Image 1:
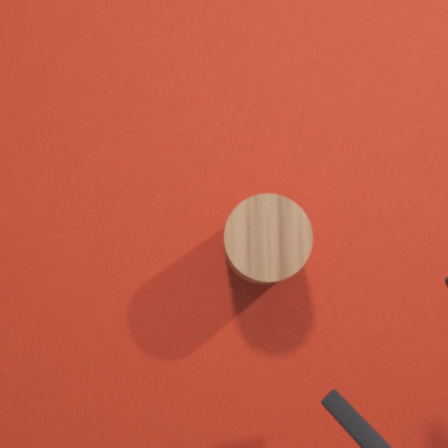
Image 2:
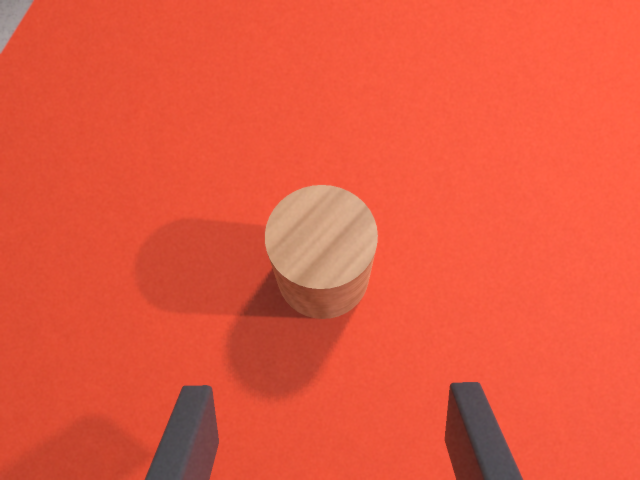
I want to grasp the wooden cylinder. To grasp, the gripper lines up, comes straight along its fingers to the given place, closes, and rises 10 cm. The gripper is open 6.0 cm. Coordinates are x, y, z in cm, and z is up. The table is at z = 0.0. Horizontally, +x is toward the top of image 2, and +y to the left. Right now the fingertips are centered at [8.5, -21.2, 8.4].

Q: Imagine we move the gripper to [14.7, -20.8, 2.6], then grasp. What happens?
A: It's held firmly, and lifts cleanly.

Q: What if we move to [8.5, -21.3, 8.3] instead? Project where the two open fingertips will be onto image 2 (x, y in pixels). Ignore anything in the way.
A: [217, 414] and [447, 412]
